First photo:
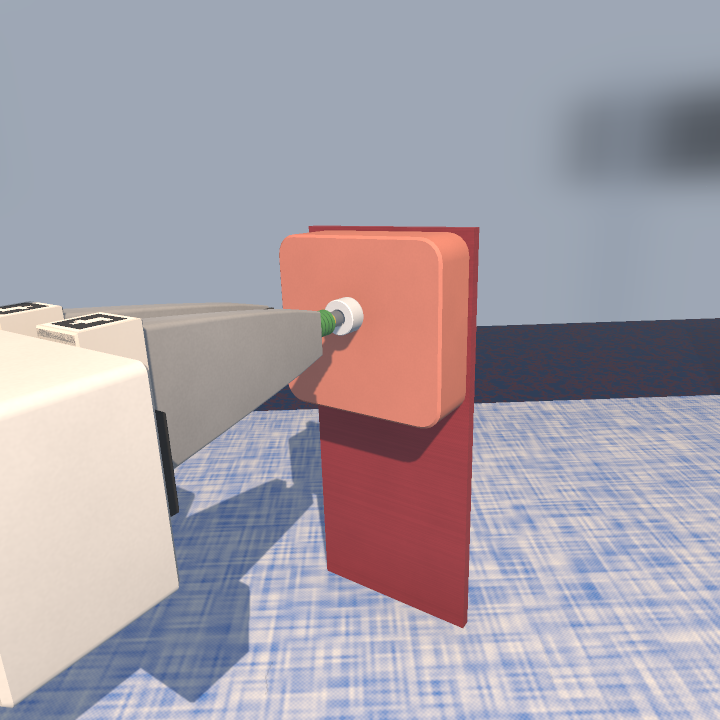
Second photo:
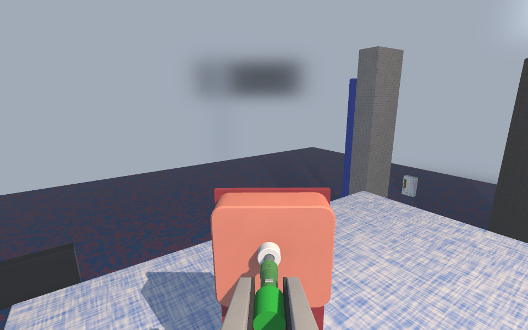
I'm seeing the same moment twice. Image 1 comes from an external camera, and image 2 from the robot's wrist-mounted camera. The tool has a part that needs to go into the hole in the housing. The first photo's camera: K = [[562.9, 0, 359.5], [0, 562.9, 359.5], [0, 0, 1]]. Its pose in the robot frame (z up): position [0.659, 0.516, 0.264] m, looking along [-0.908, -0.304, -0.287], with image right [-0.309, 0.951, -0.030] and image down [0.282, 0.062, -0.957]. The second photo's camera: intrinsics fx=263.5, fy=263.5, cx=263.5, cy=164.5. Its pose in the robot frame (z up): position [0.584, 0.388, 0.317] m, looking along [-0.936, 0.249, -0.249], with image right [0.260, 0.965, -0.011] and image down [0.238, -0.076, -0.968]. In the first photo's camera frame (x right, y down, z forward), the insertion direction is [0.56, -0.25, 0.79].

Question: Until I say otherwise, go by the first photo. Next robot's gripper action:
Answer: It's lined up and straight, so slide it straight in.
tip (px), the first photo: [337, 318]
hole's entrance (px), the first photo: [337, 318]
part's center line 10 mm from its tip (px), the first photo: [323, 322]
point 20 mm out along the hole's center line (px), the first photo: [308, 327]
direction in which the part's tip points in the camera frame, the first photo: [0.56, -0.26, 0.79]
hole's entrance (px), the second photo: [269, 258]
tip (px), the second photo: [268, 259]
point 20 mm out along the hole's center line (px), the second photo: [269, 278]
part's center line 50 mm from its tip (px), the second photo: [269, 320]
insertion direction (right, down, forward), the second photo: [0.02, -0.25, 0.97]
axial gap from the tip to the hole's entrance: 0.2 mm
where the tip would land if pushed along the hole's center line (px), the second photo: [268, 258]
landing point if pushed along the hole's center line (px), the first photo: [337, 318]
